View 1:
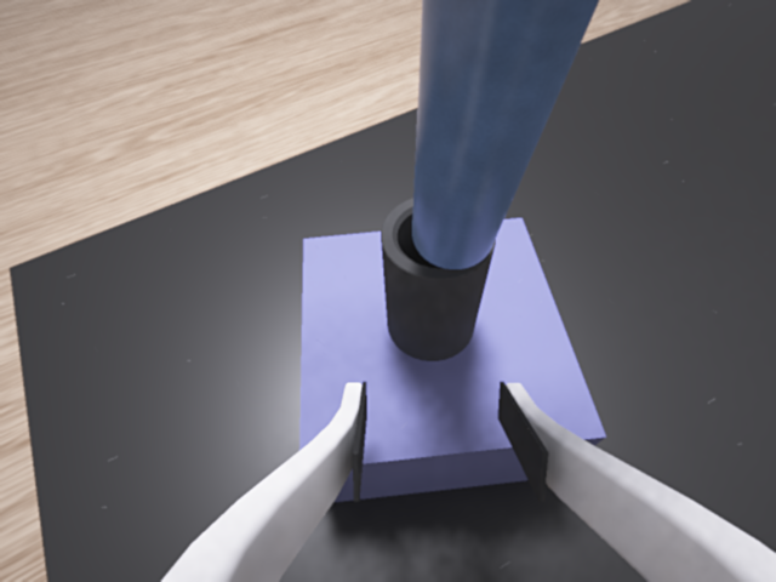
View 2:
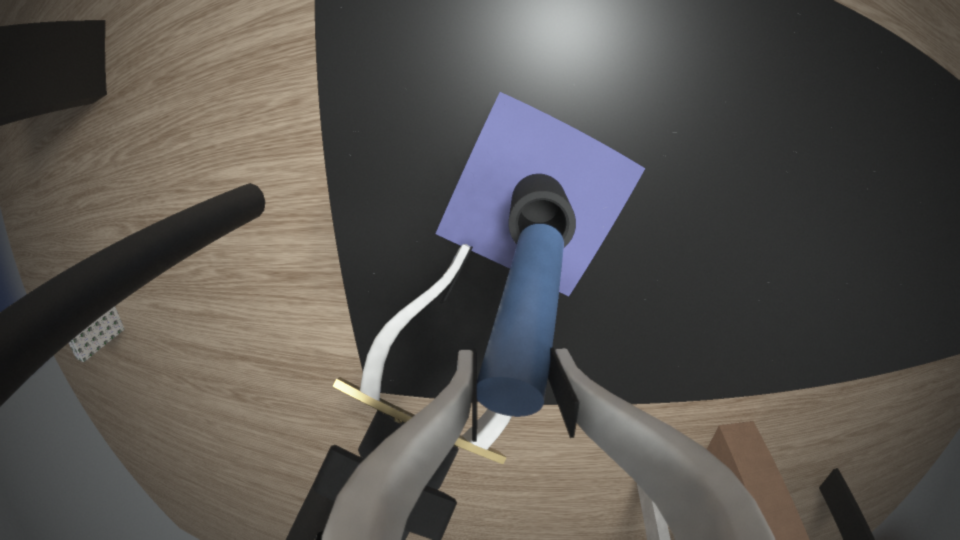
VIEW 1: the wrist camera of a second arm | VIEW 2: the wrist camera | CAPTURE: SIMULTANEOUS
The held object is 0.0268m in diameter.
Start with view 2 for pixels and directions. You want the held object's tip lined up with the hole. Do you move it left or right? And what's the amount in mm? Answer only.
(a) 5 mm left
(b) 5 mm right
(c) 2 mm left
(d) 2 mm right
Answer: d
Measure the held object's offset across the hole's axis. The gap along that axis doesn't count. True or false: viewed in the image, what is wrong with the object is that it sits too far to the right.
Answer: False
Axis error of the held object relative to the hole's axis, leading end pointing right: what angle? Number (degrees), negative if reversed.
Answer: 9
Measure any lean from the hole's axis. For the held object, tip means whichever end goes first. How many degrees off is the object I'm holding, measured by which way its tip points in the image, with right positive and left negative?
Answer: 9°
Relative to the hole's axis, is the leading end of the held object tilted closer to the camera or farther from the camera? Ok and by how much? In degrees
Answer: 12° closer
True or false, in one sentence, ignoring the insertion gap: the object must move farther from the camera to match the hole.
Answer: False, it must not move farther from the camera.
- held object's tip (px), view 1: [453, 231]
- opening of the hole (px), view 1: [438, 233]
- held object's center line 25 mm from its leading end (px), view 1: [463, 187]
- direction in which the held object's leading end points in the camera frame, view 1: [0.03, 0.35, 0.94]
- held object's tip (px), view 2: [541, 243]
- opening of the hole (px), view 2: [542, 224]
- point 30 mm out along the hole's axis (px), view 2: [544, 241]
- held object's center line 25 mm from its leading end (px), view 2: [536, 269]
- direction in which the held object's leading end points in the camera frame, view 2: [0.24, -0.60, 0.76]
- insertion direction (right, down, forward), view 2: [0.12, -0.41, 0.90]
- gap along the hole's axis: 9 mm
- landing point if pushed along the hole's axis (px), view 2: [540, 238]
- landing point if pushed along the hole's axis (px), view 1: [450, 250]
